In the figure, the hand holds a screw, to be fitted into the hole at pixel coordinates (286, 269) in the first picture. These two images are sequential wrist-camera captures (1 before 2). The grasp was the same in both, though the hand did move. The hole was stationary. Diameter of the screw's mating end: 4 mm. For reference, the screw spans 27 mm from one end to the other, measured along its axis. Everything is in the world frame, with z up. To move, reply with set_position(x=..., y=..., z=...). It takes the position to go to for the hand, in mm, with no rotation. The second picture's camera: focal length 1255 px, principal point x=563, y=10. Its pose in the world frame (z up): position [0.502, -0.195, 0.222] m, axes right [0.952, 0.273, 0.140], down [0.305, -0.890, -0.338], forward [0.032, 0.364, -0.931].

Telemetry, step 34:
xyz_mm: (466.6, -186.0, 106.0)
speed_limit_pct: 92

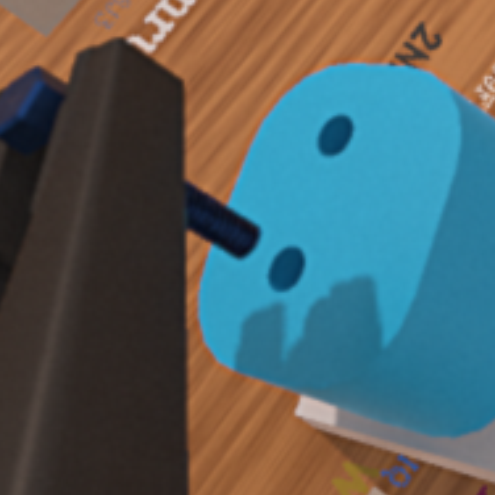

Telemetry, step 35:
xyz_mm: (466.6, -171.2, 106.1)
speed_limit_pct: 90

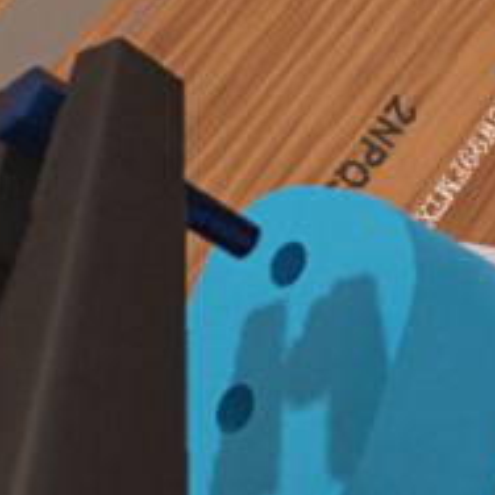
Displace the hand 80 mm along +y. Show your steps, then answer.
Now at (466.6, -171.2, 106.1)
Move by (0.0, 80.0, 0.0)
x: 466.6 + 0.0 = 466.6
y: -171.2 + 80.0 = -91.2
z: 106.1 + 0.0 = 106.1
=> set_position(x=466.6, y=-91.2, z=106.1)
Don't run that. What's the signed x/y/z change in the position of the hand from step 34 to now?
(0.0, 14.8, 0.1)
